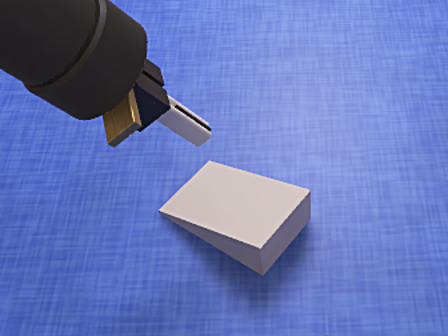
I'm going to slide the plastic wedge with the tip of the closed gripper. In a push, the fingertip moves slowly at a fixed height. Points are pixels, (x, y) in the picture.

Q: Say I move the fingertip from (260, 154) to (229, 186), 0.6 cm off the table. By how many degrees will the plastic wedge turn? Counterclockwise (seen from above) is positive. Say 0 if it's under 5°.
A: 22
